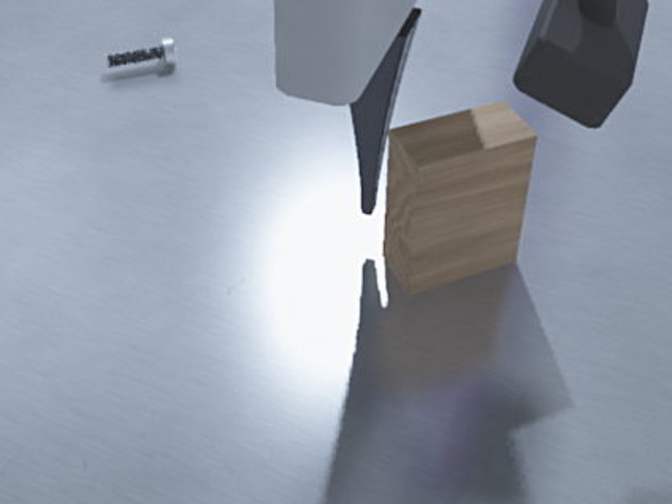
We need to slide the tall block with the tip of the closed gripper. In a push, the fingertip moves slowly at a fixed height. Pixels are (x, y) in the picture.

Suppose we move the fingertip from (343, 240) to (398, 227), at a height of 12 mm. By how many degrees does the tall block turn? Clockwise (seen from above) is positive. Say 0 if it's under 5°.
12

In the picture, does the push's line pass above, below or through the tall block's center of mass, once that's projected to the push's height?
Above it

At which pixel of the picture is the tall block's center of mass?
(455, 198)

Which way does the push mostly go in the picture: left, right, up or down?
right
